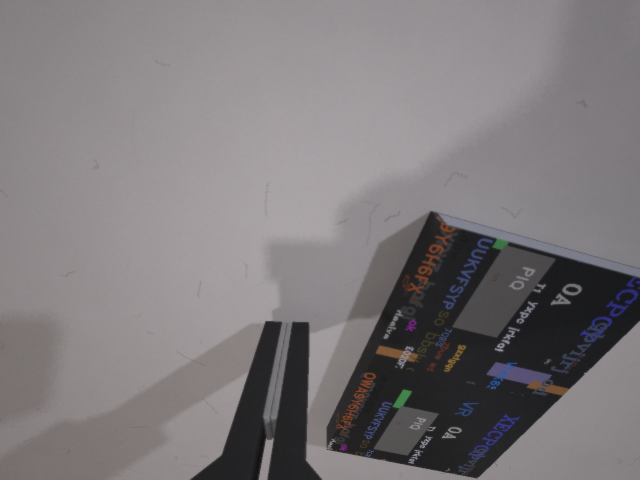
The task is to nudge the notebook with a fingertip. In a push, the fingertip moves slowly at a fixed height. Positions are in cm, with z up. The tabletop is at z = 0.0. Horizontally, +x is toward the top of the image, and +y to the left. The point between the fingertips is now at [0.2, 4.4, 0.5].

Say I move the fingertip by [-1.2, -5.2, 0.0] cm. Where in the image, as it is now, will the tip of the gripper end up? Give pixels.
[411, 356]

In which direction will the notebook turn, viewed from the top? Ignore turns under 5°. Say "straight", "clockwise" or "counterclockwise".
straight

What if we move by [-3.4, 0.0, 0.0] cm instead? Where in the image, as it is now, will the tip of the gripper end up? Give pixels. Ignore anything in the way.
[291, 387]

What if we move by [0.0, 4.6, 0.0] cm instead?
[178, 329]
